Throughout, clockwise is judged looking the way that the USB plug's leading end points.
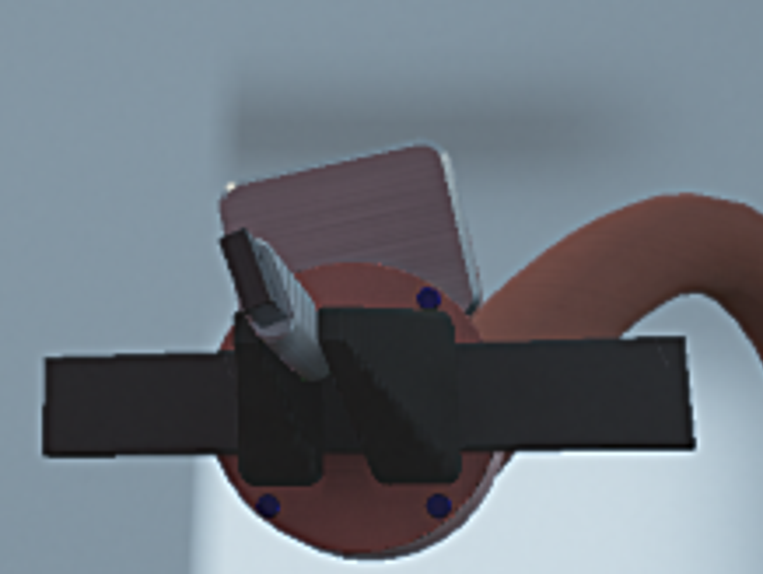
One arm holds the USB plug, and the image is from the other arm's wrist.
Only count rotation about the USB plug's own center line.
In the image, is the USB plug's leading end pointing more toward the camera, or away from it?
Toward

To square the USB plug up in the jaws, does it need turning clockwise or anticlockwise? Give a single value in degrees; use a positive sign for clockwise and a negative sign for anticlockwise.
-19
